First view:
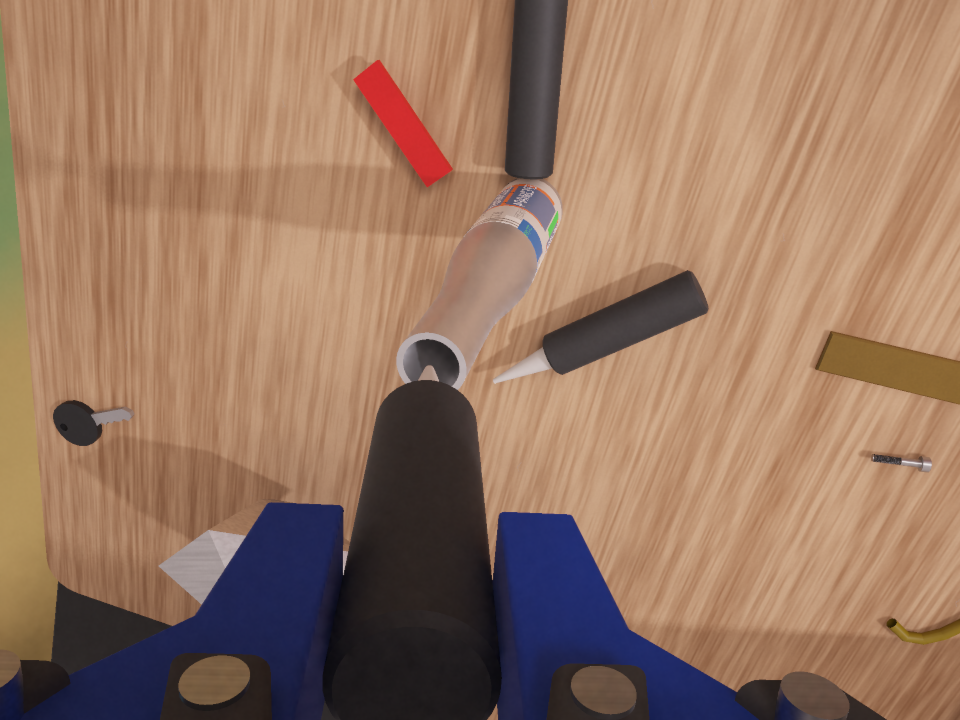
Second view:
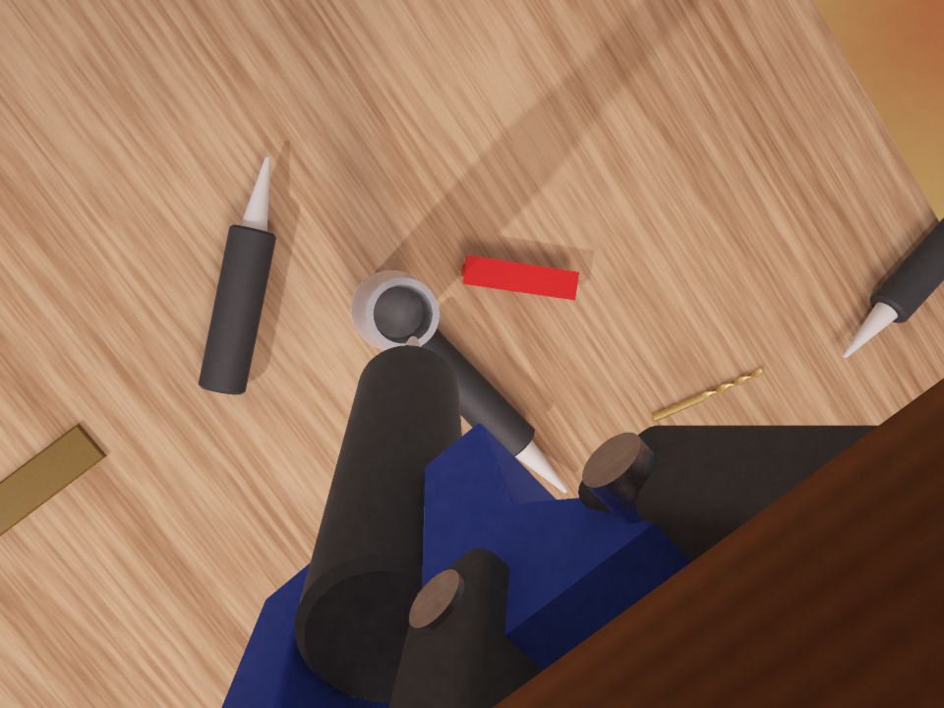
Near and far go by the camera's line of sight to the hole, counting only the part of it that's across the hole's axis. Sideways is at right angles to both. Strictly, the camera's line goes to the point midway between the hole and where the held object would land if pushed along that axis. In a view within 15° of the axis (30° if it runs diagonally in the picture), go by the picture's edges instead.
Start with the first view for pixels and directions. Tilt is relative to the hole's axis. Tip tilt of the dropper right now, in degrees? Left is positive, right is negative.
+9.6°
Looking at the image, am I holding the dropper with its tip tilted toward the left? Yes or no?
Yes
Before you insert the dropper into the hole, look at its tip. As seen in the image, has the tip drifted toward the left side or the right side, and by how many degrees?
The left side, 9.6 degrees
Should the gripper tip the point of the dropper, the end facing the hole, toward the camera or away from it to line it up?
Toward the camera
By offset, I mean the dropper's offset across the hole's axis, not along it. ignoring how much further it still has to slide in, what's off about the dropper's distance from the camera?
it's too close
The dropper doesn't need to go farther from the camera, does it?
Yes, it does.
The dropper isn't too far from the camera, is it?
No, it isn't.
